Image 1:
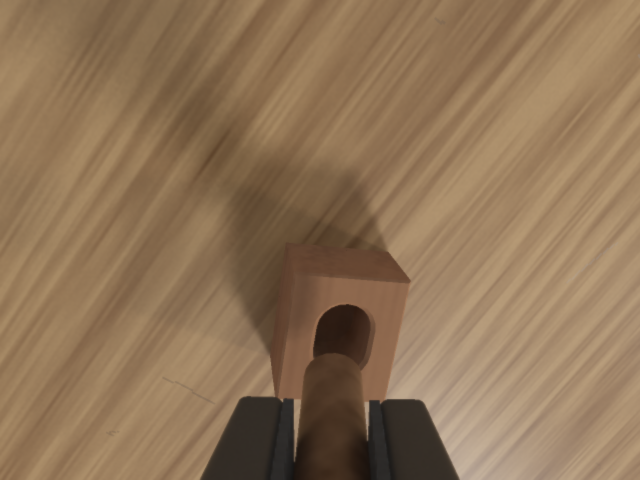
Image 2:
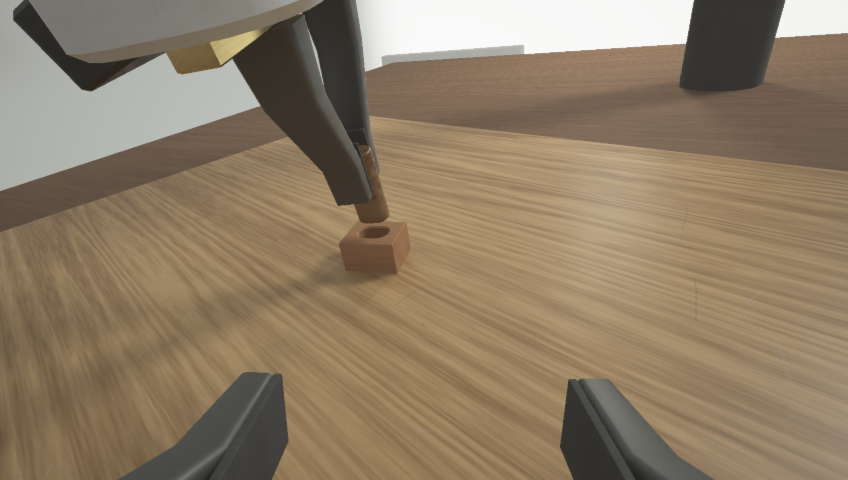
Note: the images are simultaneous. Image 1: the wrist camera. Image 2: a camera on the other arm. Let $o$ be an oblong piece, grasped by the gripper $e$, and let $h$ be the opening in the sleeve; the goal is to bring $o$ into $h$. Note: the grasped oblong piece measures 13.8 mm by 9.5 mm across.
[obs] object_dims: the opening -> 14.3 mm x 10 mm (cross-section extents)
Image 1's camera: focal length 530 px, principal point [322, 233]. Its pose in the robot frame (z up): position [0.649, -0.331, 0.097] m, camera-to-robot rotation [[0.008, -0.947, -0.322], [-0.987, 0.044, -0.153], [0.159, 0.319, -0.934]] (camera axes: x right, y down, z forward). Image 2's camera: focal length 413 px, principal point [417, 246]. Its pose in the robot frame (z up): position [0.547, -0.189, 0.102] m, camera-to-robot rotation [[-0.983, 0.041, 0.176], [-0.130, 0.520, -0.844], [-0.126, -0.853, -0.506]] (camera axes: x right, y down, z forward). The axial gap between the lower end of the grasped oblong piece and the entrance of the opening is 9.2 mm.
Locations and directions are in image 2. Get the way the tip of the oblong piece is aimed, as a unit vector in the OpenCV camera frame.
[0.19, 0.74, 0.64]
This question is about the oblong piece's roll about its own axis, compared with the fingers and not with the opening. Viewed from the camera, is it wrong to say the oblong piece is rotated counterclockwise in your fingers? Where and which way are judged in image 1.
Yes
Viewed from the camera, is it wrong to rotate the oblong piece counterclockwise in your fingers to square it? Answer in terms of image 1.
No
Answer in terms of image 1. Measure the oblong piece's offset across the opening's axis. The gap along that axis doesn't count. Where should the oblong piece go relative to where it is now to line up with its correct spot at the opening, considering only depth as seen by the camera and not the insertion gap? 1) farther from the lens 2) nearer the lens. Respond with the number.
2
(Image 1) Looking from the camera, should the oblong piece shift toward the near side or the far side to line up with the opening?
Near side
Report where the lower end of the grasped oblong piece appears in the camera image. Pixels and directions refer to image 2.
[374, 217]
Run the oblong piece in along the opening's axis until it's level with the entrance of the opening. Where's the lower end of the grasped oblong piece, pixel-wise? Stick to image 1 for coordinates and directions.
[322, 358]
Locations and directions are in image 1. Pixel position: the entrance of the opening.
[342, 342]
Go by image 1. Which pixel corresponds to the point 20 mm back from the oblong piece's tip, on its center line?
[330, 477]
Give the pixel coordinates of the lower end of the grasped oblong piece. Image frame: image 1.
[331, 389]
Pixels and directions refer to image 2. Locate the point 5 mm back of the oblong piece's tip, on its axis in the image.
[371, 207]
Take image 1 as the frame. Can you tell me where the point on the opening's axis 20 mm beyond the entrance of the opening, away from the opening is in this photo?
[369, 413]
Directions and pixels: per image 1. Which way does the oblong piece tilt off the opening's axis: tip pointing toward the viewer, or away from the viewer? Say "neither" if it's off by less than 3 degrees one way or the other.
Away
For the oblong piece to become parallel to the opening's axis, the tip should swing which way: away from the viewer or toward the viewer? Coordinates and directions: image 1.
Toward
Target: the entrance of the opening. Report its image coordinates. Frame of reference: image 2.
[373, 231]
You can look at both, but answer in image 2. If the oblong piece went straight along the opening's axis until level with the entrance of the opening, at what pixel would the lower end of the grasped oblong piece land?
[378, 235]
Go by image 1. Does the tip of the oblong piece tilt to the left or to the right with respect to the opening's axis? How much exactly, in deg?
Right, 9 degrees
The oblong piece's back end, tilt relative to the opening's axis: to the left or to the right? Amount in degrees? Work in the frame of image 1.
Left, 9 degrees
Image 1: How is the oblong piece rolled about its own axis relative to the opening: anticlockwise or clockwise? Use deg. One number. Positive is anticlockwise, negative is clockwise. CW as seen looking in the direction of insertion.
3
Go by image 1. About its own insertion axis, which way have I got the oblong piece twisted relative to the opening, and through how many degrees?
Counterclockwise, through 3 degrees.
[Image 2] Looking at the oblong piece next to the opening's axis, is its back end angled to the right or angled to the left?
Left
